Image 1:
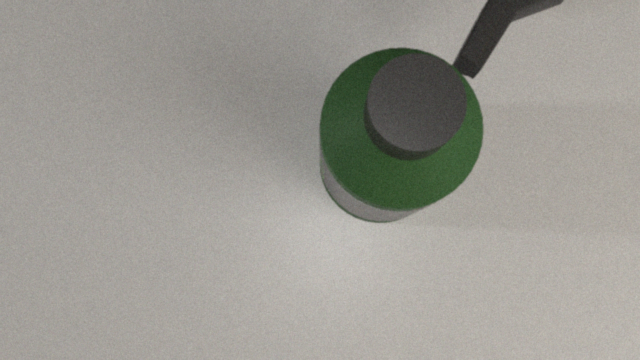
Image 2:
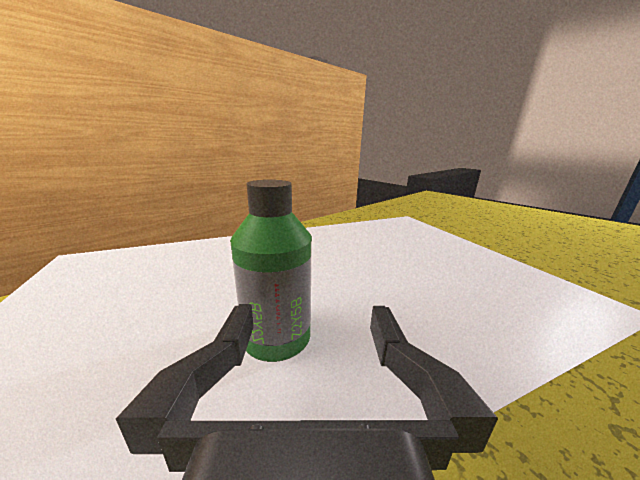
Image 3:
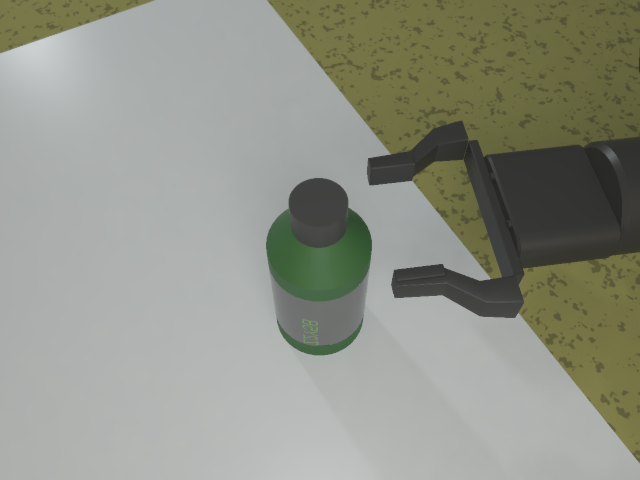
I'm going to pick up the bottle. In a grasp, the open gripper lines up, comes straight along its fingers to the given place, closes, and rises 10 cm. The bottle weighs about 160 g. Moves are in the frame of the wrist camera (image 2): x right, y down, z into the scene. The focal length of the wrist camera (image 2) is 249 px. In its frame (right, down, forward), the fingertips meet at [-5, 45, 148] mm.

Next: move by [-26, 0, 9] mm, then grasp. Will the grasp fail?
Yes.
